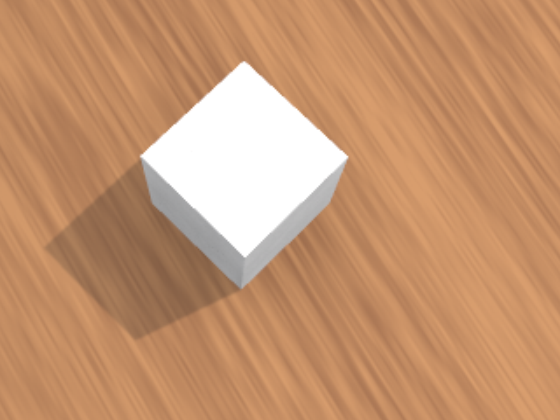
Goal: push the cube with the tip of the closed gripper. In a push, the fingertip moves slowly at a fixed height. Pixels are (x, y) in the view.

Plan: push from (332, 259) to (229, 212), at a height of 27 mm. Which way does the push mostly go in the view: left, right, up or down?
left

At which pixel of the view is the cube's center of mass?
(242, 181)

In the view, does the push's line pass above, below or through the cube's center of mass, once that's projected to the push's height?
Below it

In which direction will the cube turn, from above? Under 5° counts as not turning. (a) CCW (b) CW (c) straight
b
